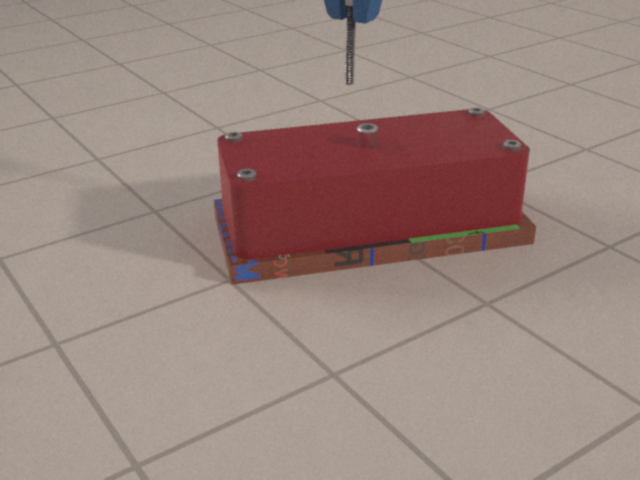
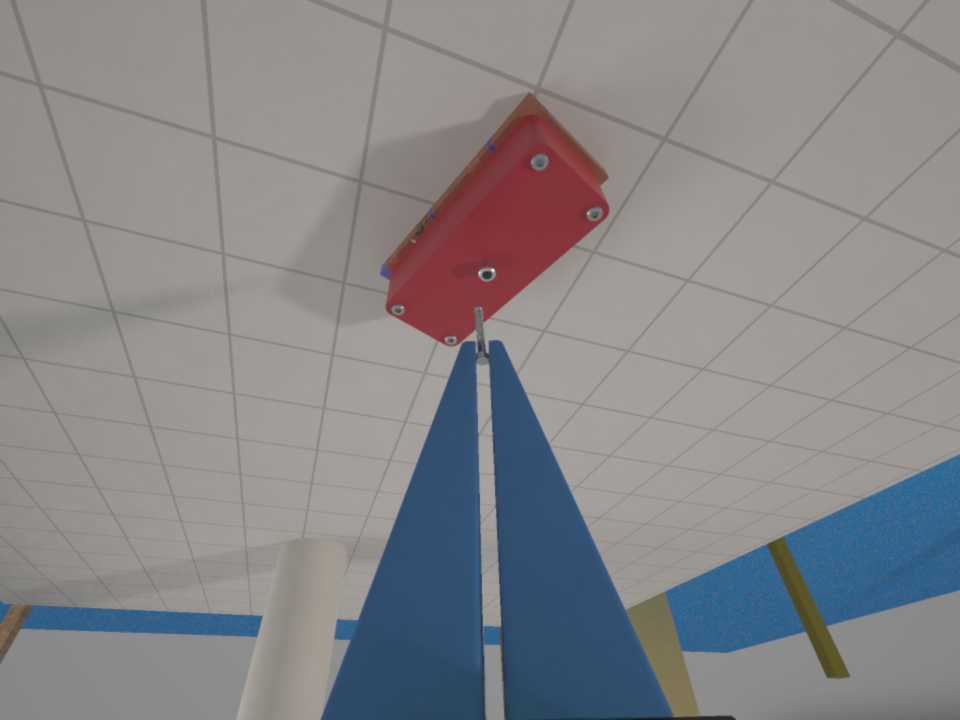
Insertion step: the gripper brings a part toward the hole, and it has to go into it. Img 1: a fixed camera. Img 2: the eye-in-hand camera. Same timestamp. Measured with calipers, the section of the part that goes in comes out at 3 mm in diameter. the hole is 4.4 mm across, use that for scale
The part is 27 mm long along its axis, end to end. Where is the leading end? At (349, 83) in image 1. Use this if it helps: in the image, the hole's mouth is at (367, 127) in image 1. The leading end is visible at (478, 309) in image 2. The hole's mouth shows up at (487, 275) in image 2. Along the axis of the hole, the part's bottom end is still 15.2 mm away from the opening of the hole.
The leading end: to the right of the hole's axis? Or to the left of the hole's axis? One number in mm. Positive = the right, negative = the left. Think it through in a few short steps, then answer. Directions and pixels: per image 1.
Leading end at (349, 83), hole at (367, 127)
Gap along the axis ≈ 15.2 mm
Pushed straight in, it lands at (348, 129)
Its miss has a component of 18.6 px to the left
Scale that way ≈ 3.11 px/mm
Offset = 18.6 / 3.11 = 6.0 mm
=> -6.0

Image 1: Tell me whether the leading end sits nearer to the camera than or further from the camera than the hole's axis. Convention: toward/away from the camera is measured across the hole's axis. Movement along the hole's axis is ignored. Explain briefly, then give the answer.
Image 1: leading end at (349, 83), hole at (367, 127)
Image 2: leading end at (478, 309), hole at (487, 275)
Let g be the gap along the axis, d the offset away from image 1's camera, and s the offset to the right in image 1
s ≈ -6.0 mm
In image 1 it looks 13.3 mm out along the axis: 0.92 g + 0.38 d = 13.3
In image 2 it looks 12.8 mm out along the axis: 0.6 g - 0.69 d - 0.39 s = 12.8
Solving: g = 15.2 mm, d = -1.9 mm
=> Nearer
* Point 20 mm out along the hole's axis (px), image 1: (368, 66)
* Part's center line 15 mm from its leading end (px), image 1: (350, 36)
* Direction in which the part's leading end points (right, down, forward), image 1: [-0.01, 0.86, 0.51]
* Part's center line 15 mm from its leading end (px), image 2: (480, 336)
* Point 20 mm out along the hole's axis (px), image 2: (489, 308)
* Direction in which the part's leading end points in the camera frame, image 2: [-0.06, -0.73, 0.68]
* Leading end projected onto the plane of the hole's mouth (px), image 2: (477, 284)
